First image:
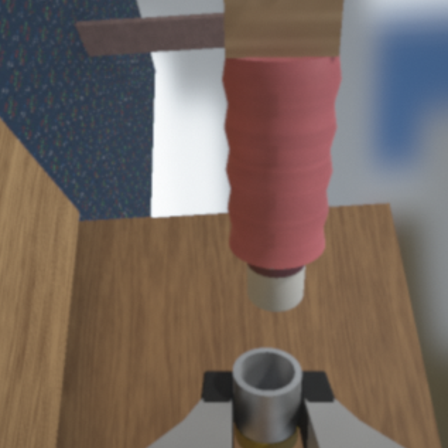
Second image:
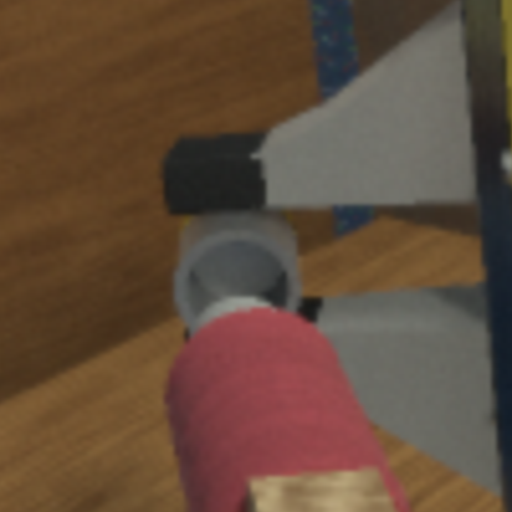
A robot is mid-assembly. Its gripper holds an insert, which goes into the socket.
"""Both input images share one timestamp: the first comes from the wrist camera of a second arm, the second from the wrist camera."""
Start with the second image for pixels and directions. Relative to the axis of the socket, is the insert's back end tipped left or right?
right
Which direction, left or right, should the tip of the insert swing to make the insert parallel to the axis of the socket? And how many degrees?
right, 8 deg
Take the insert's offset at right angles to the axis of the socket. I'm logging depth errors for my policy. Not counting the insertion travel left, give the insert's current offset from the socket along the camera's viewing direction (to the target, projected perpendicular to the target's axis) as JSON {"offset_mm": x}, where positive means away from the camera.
{"offset_mm": -1.7}
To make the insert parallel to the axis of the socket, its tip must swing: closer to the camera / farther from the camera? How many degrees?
0 deg
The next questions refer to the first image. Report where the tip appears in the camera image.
(274, 293)
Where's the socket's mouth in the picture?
(267, 370)
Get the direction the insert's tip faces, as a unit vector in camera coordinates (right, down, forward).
[0.03, 0.85, 0.53]
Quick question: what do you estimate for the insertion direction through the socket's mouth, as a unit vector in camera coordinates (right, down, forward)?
[0.02, 0.91, 0.41]
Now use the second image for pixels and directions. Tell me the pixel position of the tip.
(238, 344)
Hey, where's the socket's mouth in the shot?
(237, 289)
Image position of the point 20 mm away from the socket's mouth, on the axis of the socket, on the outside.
(237, 341)
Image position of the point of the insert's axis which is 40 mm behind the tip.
(285, 483)
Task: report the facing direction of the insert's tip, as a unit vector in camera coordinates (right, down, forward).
[-0.17, -0.23, 0.96]
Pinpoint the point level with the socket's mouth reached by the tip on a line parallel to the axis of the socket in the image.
(239, 279)
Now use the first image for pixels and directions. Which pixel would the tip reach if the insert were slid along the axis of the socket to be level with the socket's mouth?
(273, 371)
